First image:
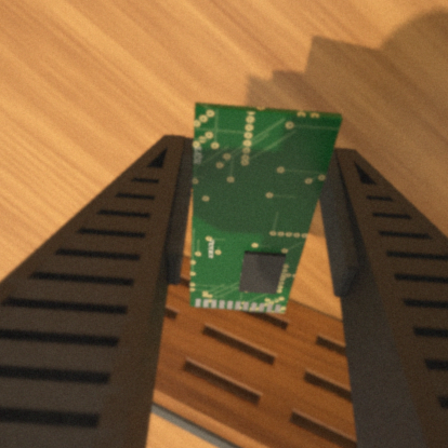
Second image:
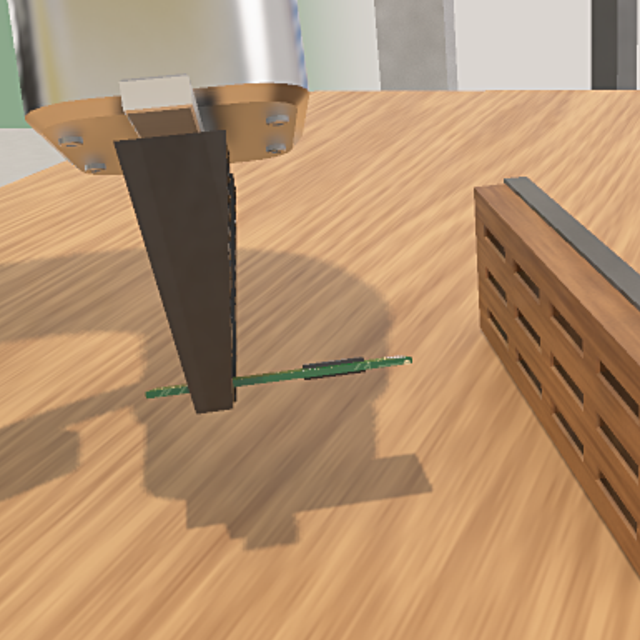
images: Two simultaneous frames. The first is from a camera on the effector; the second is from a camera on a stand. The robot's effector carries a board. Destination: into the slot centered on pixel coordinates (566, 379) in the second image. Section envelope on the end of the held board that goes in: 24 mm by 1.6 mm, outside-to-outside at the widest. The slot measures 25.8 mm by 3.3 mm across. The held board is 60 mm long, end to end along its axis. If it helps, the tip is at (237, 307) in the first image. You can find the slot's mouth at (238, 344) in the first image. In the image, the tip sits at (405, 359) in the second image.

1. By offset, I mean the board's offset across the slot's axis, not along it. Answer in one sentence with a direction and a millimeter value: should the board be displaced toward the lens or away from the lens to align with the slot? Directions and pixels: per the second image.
It should be displaced 4.0 mm away from the lens.
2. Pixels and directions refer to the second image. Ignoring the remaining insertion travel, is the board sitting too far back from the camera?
No.
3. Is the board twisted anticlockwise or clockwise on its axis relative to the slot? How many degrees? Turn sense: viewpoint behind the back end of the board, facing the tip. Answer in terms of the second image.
anticlockwise, 22°
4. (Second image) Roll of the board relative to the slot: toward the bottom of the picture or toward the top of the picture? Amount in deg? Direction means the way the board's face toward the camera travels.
up, 22°
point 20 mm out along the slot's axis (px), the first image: (243, 312)
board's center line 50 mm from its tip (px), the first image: (260, 158)
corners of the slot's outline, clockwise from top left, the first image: (205, 324), (275, 356), (272, 365), (201, 332)
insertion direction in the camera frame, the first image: [-0.06, 0.71, 0.70]
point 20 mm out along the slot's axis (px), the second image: (488, 390)
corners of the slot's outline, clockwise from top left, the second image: (551, 354), (582, 395), (582, 407), (551, 365)
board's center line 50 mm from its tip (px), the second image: (196, 387)
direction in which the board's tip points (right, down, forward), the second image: [0.98, -0.13, 0.15]
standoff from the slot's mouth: 40.0 mm
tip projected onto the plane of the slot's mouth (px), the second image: (564, 338)
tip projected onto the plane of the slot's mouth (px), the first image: (226, 374)
